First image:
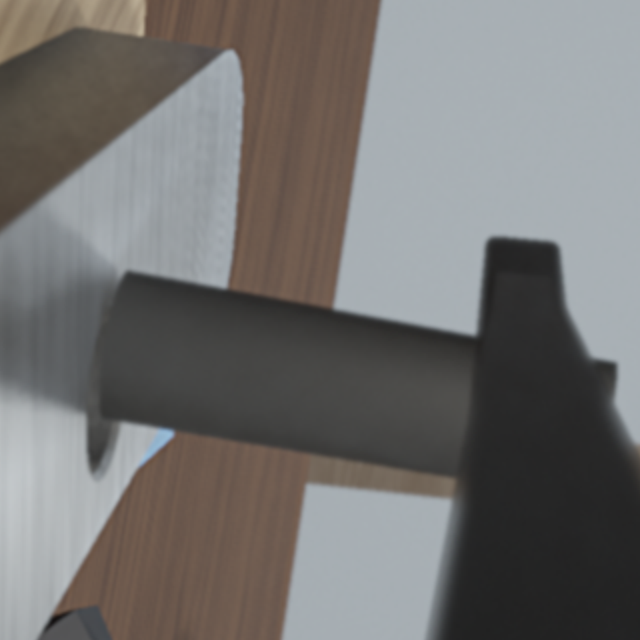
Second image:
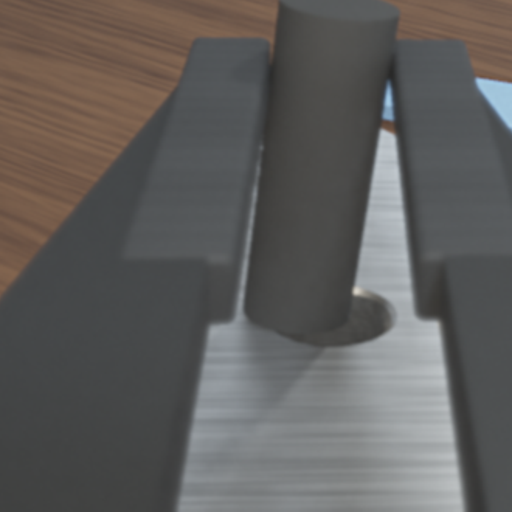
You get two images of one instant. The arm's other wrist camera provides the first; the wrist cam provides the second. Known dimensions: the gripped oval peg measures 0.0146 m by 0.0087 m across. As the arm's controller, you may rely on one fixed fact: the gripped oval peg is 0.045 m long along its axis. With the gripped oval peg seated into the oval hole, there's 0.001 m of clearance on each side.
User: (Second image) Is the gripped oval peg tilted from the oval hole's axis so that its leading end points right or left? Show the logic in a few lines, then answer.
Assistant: Leading end at (296, 310)
30 mm back along its center line: (324, 116)
If it were straight, that would be at (308, 115)
The difference has a component of 15.7 px right
At about 8.03 px/mm, that's 15.7 / 8.03 = 2.0 mm
Its rear end leans asin(2.0 / 30) = 4° that way, so its leading end points left
Answer: Left
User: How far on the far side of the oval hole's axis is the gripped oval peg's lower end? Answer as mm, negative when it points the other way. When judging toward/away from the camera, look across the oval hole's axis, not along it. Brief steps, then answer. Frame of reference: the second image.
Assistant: The second image: leading end at (296, 310), oval hole at (331, 314)
The first image: leading end at (116, 345), oval hole at (107, 391)
Let g be the gap along the axis, d the offset away from the second image's camera, and s the offset to the right in the second image
s ≈ -4.8 mm
In the second image it looks 0.2 mm out along the axis: 0.76 g + 0.65 d + 0.02 s = 0.2
In the first image it looks 0.0 mm out along the axis: 0.97 g + 0.23 d + 0.11 s = 0.0
Solving: g = 0.6 mm, d = -0.3 mm
Answer: -0.3
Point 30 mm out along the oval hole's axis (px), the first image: (434, 429)
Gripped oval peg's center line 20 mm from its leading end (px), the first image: (337, 384)
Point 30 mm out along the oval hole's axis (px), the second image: (346, 120)
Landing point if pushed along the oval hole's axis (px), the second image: (296, 314)
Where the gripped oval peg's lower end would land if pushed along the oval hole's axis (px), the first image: (109, 344)
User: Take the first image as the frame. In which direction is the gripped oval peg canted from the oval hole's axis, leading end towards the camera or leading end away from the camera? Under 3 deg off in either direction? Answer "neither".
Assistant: neither
